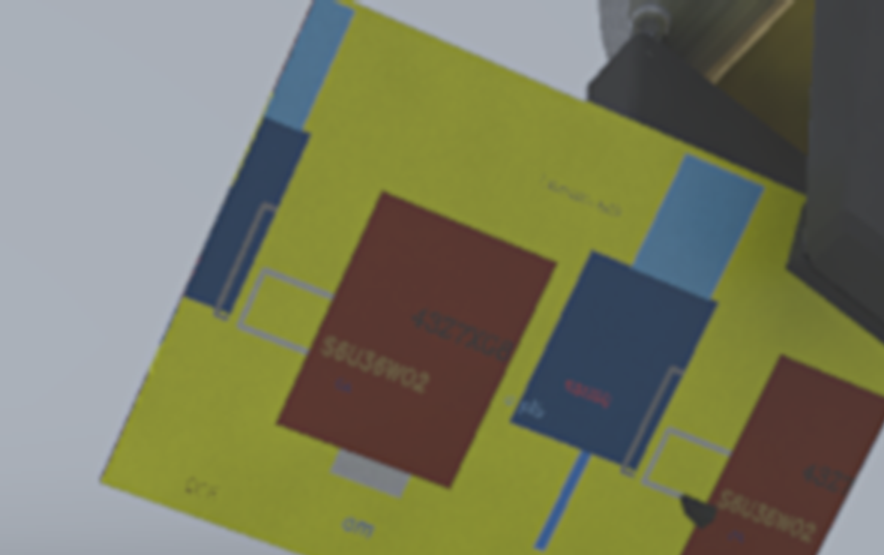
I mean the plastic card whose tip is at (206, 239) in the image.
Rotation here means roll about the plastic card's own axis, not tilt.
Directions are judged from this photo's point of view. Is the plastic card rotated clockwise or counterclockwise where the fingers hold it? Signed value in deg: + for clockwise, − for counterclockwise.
-31.9
